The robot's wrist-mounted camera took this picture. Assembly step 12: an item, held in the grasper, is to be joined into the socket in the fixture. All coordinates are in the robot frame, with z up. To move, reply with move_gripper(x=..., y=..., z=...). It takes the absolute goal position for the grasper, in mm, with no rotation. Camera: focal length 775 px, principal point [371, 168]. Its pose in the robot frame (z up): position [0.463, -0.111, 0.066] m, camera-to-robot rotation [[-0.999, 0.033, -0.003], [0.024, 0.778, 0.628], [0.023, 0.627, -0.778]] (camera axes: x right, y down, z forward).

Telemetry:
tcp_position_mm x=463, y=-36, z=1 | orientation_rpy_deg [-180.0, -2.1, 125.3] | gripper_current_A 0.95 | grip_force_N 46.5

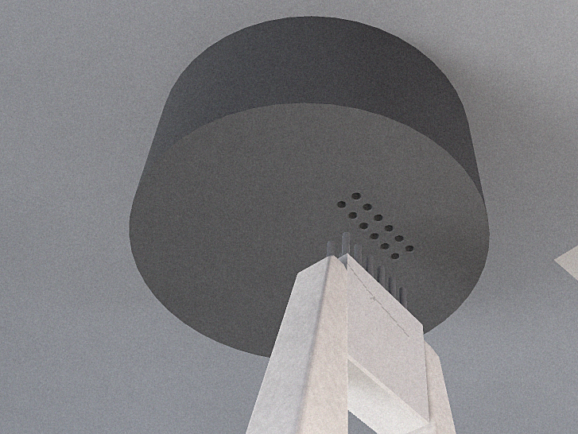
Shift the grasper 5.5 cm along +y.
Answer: move_gripper(x=463, y=19, z=1)

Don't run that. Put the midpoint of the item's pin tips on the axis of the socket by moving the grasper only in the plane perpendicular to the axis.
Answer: move_gripper(x=462, y=-37, z=1)
